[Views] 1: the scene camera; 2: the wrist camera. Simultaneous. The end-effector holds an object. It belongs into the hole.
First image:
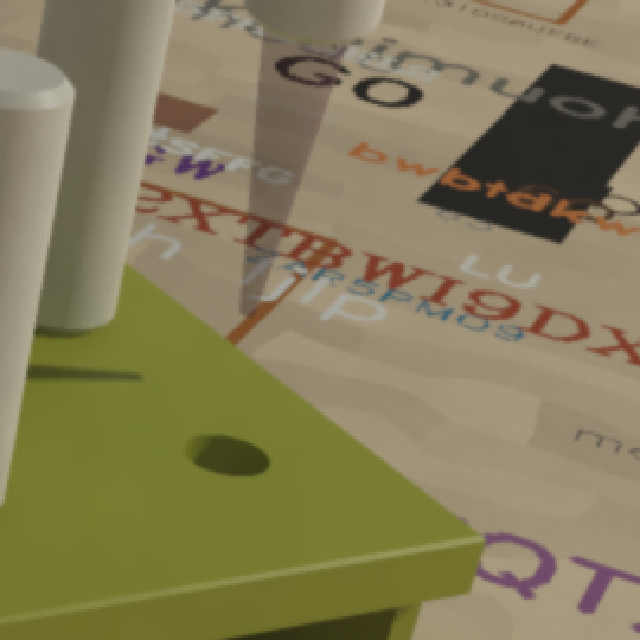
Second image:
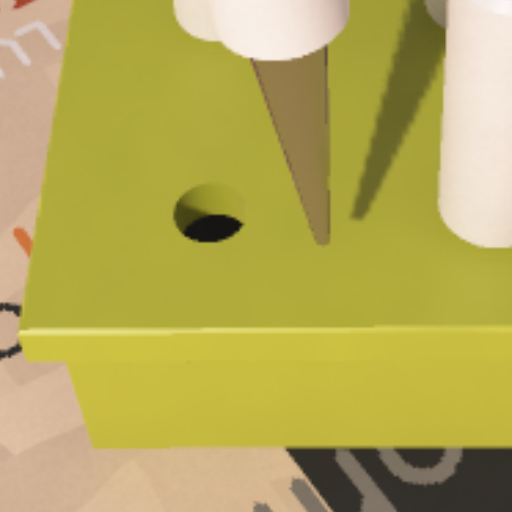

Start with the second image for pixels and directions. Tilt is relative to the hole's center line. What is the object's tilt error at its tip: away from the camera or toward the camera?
The tip is off by 6° toward the camera.
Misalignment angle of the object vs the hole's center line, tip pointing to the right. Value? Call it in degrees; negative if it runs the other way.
+4
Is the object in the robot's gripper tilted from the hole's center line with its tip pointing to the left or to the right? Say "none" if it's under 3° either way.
Right
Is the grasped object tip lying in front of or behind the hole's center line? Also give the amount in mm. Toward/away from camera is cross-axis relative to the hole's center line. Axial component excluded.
In front, 11 mm
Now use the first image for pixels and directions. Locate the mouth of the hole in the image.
(226, 455)
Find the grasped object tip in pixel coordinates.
(247, 312)
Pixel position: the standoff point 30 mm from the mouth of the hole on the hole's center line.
(299, 144)
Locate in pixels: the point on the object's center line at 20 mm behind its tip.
(287, 121)
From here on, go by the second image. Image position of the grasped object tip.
(322, 239)
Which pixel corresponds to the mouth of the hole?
(210, 212)
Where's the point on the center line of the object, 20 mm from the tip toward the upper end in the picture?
(297, 100)
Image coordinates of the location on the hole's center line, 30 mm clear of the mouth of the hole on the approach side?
(183, 27)
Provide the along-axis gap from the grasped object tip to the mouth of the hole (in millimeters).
8 mm
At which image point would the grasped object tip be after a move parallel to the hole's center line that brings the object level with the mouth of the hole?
(324, 281)
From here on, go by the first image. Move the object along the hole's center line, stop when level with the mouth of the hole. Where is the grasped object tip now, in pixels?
(230, 384)
